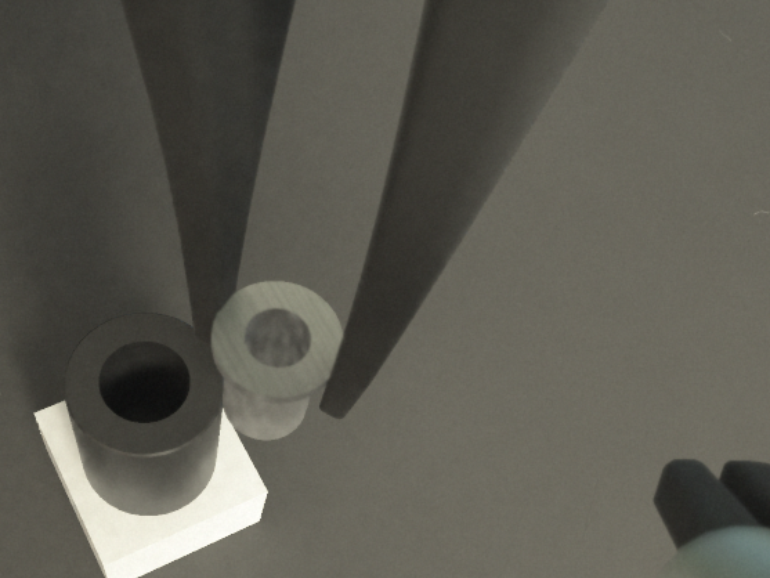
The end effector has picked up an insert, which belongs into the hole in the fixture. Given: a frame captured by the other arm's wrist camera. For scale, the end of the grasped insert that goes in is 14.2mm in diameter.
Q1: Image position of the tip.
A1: (264, 401)
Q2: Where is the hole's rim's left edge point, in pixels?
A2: (98, 378)
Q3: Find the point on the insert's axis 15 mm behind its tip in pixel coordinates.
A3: (273, 359)
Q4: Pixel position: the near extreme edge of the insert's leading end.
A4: (263, 440)
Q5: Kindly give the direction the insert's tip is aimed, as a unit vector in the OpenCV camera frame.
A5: [-0.05, 0.36, 0.93]
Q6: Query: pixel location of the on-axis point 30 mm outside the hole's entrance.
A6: (138, 290)
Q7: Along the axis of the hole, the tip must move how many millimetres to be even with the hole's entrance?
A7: 10.1 mm
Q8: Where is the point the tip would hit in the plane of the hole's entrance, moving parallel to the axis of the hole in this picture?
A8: (259, 425)
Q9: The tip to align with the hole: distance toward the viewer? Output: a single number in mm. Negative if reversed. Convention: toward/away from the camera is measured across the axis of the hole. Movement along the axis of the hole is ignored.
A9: -7.2
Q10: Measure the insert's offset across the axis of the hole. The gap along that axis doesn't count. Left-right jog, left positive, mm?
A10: 21.1 mm
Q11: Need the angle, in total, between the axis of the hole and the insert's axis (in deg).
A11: 0
